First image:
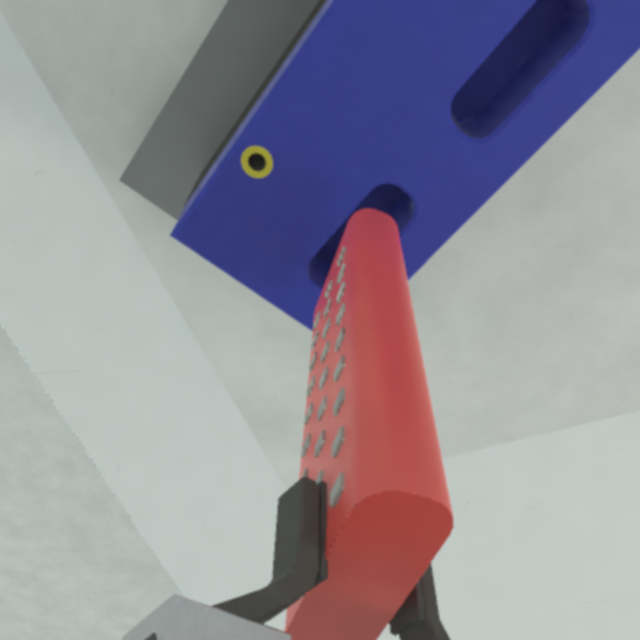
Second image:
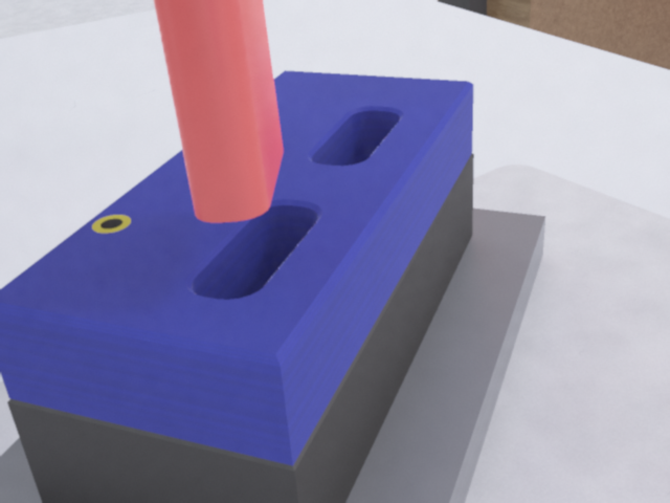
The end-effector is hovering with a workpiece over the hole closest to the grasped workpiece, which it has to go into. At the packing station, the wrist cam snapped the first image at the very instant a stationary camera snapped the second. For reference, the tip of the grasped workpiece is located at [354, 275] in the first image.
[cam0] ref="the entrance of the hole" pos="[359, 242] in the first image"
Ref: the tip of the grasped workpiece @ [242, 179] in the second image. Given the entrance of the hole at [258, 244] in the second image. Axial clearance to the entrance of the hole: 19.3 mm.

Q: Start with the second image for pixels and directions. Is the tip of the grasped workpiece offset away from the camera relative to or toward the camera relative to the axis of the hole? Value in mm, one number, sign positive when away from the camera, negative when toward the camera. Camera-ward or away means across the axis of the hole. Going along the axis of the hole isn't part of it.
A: -3
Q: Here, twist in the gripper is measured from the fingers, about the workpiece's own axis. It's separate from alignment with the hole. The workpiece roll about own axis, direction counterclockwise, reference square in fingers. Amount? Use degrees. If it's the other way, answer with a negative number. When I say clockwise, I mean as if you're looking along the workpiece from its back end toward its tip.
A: 19
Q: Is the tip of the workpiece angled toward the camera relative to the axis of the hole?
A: yes
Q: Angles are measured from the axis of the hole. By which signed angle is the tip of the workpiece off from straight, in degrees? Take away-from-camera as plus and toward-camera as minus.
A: -3°
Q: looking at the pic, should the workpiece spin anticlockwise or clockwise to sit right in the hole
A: clockwise
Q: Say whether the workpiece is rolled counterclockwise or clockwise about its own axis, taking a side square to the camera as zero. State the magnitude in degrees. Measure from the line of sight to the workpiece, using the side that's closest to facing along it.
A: 11° clockwise
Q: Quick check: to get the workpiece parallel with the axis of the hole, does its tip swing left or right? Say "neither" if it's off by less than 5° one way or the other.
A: neither
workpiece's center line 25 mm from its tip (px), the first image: [355, 310]
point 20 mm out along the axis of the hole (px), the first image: [360, 268]
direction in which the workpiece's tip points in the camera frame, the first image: [-0.02, -0.58, 0.81]
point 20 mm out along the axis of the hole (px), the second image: [248, 170]
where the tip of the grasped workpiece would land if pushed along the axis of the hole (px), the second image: [252, 251]
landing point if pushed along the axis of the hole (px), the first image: [352, 249]
